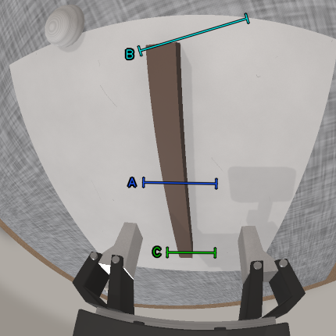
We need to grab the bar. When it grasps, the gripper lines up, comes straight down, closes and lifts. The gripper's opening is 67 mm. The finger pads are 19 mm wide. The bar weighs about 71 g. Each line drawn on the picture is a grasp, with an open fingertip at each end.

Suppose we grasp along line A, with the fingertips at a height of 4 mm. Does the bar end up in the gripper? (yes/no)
yes
